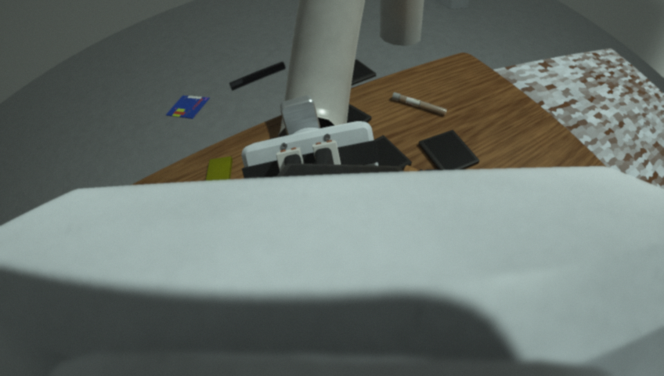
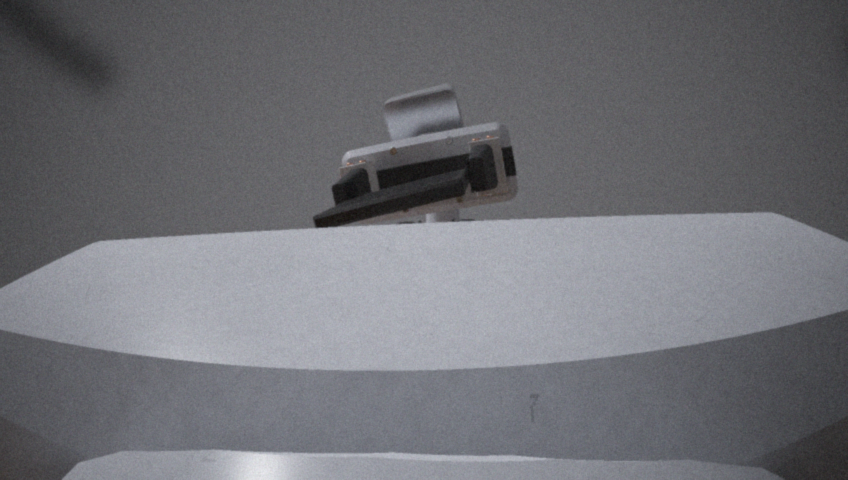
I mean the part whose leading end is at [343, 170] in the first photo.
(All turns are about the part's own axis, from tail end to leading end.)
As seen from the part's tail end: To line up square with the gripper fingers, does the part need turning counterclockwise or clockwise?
counterclockwise

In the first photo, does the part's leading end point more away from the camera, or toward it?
away
